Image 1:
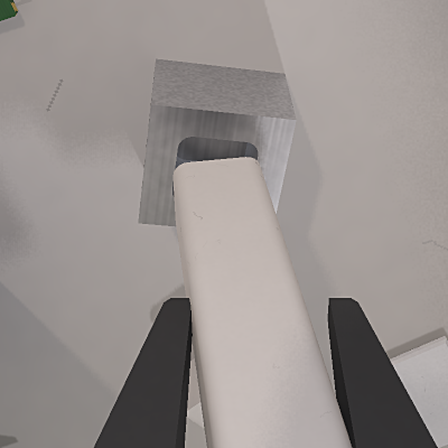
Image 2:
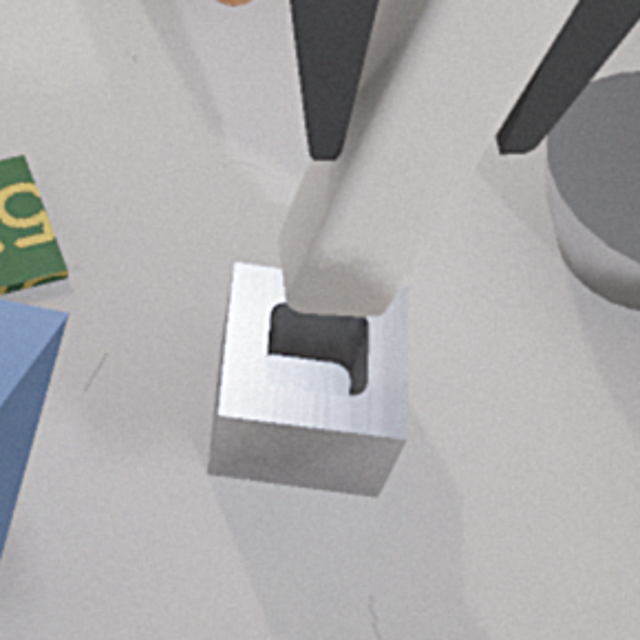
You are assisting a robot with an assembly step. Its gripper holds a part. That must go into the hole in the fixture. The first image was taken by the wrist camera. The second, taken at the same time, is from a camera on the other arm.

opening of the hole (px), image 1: [214, 173]
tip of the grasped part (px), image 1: [217, 195]
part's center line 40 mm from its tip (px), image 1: [267, 416]
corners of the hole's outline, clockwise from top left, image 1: [179, 135], [260, 143], [247, 209], [170, 202]
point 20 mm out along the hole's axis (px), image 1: [218, 249]
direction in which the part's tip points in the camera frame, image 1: [-0.17, -0.50, 0.85]
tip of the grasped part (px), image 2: [332, 269]
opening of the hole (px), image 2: [317, 347]
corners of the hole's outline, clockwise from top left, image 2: [270, 299], [370, 312], [367, 399], [262, 385]
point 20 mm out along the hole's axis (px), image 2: [347, 257]
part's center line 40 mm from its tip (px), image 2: [452, 37]
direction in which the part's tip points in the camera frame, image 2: [-0.15, 0.50, 0.85]
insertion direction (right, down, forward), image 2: [-0.05, 0.53, 0.85]
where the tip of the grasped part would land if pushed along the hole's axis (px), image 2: [316, 322]
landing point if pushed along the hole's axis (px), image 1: [215, 153]
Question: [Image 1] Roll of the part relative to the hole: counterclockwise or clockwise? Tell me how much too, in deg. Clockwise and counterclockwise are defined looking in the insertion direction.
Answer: counterclockwise, 9°
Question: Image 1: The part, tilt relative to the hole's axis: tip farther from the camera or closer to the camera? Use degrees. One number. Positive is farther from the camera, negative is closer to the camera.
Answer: -2
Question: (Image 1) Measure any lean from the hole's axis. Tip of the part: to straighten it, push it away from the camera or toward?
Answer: Away
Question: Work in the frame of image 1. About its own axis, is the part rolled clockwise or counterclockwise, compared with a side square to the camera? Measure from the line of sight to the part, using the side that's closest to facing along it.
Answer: clockwise
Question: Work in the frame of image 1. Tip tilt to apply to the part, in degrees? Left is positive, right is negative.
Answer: -6°
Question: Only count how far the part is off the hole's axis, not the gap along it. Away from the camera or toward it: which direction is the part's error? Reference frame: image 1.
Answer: Toward the camera.
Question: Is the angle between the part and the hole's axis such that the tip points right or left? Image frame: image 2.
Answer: left
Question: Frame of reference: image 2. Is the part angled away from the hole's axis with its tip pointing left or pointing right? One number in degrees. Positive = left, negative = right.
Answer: 6
